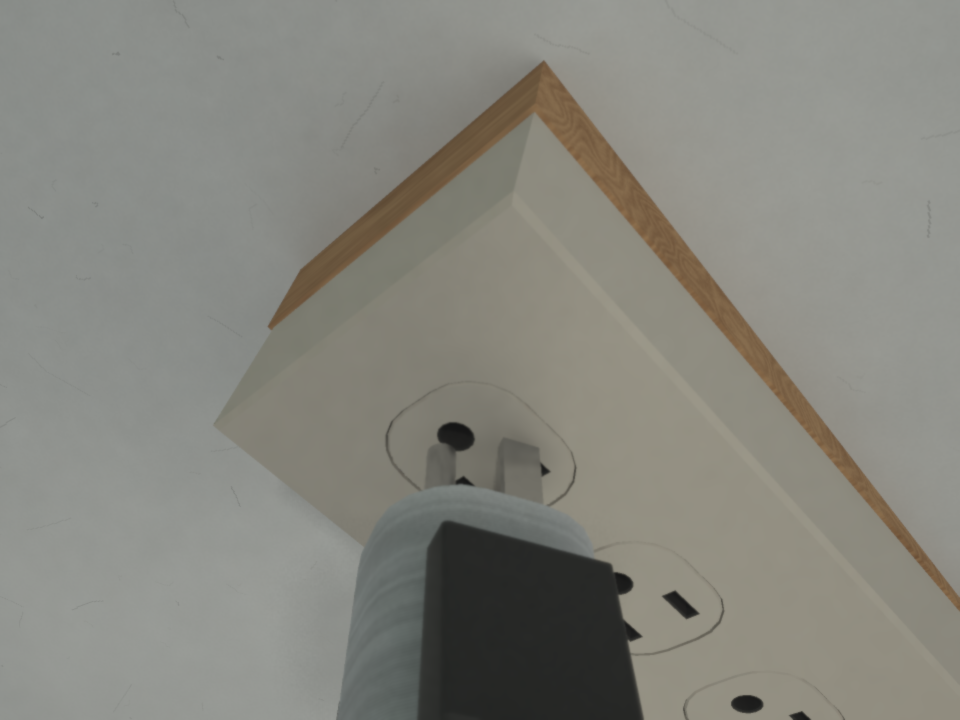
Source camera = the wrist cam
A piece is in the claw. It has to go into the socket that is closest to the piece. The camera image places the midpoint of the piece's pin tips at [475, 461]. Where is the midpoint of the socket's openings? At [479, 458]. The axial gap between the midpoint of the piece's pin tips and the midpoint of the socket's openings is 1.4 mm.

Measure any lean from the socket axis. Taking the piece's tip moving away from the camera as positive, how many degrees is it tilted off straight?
-2°

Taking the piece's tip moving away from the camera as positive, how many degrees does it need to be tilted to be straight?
2°

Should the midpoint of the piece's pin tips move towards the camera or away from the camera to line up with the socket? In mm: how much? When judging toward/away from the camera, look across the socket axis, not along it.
Away, 0.6 mm

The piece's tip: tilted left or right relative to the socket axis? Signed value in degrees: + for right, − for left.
-9

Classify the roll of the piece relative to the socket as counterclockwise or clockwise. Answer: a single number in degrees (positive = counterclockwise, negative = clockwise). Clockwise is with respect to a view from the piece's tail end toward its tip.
25

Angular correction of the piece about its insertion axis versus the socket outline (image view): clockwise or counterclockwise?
clockwise
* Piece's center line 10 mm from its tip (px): [475, 507]
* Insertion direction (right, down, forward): [0.14, -0.58, 0.80]
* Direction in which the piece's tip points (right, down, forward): [0.00, -0.63, 0.78]
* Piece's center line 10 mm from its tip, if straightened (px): [465, 504]
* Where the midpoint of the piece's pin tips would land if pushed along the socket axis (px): [476, 455]
